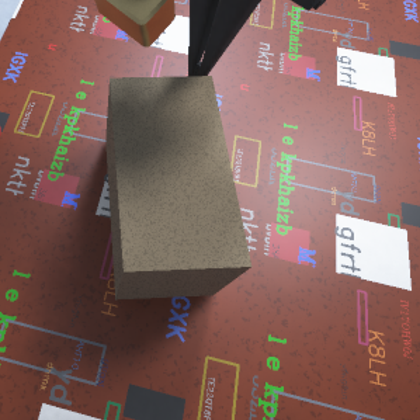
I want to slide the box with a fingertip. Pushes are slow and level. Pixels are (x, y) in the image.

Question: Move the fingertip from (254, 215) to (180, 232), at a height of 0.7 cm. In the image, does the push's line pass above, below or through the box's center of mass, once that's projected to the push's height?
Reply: Below it

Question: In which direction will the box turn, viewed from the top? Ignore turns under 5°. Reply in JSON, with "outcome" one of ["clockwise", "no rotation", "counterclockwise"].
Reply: {"outcome": "clockwise"}
